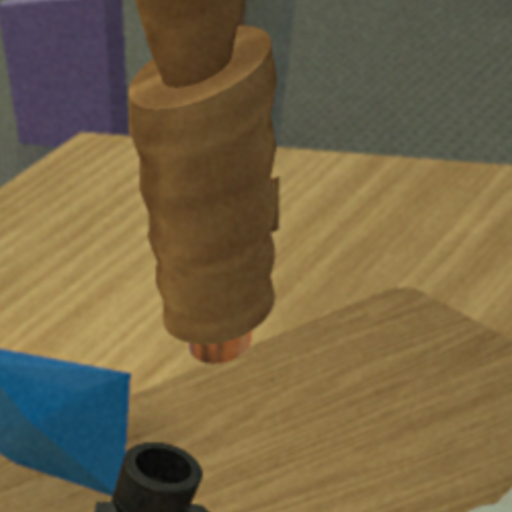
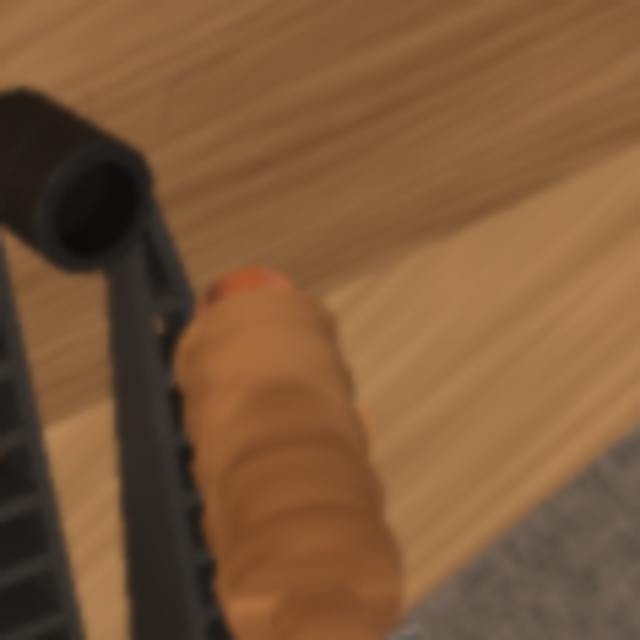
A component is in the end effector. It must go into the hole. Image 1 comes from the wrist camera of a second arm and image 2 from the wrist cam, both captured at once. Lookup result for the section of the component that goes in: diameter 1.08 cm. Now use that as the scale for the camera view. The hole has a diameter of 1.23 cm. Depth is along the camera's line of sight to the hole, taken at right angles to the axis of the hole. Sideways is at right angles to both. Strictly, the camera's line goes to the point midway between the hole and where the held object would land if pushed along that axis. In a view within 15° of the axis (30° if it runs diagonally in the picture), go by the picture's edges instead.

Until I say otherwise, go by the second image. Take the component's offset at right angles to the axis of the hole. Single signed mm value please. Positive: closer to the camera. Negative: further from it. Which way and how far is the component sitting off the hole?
-2.1

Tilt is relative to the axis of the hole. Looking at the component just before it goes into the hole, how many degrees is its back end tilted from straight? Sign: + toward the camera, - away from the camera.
+10.6°

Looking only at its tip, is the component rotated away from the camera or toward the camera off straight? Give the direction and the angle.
Away from the camera, 10.6°

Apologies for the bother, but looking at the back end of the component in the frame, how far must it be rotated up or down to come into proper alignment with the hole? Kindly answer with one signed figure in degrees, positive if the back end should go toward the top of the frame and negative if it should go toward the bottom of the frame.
+24.9°
